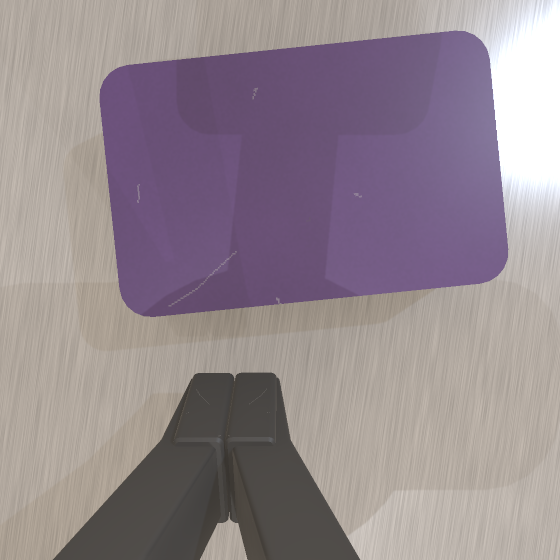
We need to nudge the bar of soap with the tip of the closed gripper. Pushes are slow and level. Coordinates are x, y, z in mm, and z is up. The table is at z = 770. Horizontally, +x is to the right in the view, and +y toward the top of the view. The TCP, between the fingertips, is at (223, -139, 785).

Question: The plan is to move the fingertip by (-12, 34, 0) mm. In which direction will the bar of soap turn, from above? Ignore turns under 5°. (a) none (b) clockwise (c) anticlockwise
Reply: b

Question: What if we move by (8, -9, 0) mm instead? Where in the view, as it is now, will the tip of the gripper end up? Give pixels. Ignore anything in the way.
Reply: (274, 453)
